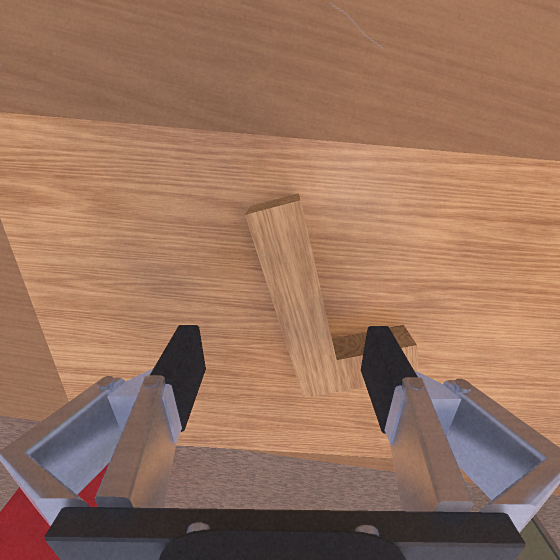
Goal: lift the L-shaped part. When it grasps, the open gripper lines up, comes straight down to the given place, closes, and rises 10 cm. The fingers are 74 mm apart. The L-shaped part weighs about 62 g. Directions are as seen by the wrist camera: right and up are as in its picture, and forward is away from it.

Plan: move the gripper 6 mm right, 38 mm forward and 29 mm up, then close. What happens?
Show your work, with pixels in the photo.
Open fingertips: (231, 285) and (355, 285)
Their height above the table: 8 mm
Way in: clear.
The fingers overlap it by 13 mm from their tips.
Width at the pads: 34 mm
Once gripped, the pads press on it head-on.
Weight: about 62 g
Center of mass: (322, 322), 30 mm horizontally from the middle of where it's gripped
The pads can hold that.
Answer: It's held firmly, and lifts cleanly.

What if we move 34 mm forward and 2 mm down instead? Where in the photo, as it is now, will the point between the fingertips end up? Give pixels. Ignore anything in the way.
(282, 338)

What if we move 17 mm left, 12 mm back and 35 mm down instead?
(243, 439)

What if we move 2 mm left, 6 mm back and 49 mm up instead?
(278, 241)

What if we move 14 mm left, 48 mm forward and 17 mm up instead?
(260, 303)
